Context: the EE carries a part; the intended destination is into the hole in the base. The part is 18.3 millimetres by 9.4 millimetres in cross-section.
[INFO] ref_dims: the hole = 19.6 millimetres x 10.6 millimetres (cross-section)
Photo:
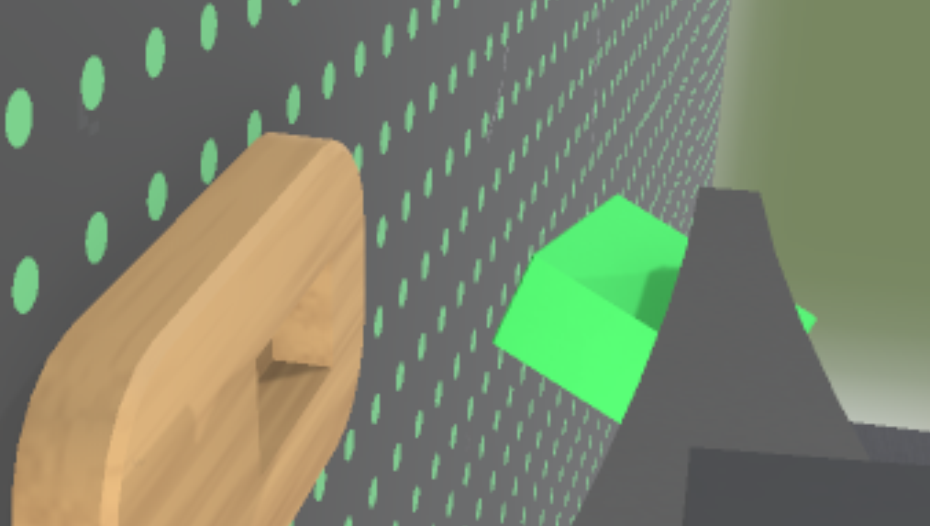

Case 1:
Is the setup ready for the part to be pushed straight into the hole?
Not yet. Swing the part's tail end 25° up in the image and 4° away from the camera, pivoting on its leading end. Move the part 11 mm down in the image and 11 mm towards the camera. Then guide it straight in.

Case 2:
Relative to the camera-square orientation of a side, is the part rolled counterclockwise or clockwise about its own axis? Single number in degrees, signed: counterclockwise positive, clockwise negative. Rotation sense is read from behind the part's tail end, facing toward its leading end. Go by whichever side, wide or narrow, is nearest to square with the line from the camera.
29

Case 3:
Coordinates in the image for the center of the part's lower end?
[555, 264]

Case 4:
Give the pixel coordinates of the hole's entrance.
[297, 363]

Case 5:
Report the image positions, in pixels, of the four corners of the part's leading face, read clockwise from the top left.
[532, 253], [616, 192], [576, 274], [490, 341]

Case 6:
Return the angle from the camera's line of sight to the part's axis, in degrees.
78°

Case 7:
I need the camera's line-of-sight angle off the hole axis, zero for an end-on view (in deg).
74°

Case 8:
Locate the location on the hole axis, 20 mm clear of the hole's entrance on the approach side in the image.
[535, 393]

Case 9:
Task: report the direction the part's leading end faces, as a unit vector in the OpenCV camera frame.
[-0.84, -0.53, 0.09]

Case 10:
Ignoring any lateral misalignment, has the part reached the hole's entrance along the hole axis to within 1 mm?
no

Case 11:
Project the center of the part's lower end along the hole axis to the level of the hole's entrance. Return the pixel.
[349, 239]
